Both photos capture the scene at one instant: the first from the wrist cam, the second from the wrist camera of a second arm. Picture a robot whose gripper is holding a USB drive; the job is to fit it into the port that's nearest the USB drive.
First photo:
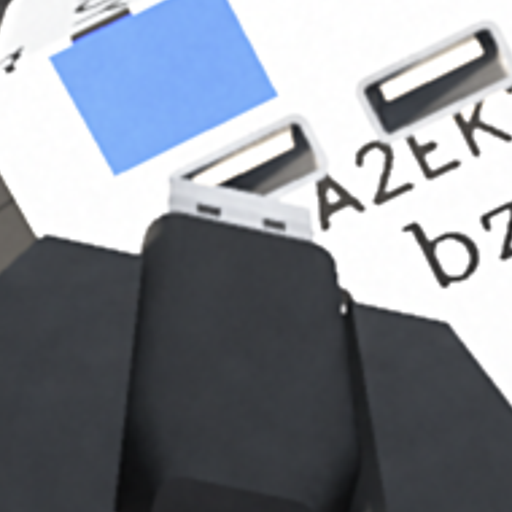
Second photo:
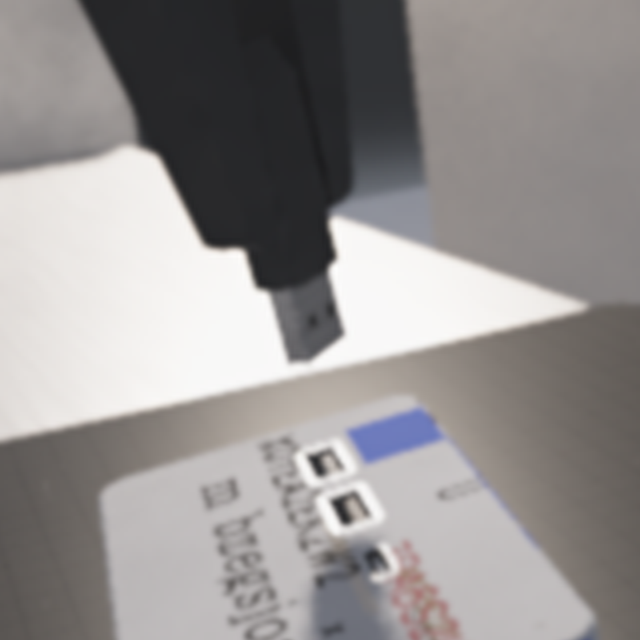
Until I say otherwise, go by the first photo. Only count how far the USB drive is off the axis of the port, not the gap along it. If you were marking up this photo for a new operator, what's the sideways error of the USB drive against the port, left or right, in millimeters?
Left, 1 mm
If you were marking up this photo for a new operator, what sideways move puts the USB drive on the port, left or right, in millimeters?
Right, 1 mm
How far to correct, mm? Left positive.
-1 mm
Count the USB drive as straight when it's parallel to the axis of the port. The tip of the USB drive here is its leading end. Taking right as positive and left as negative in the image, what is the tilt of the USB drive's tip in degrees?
2°
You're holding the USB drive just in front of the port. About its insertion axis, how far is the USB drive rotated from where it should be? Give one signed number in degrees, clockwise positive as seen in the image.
+40°
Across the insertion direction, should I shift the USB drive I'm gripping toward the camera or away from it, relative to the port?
I should shift it away from the camera.
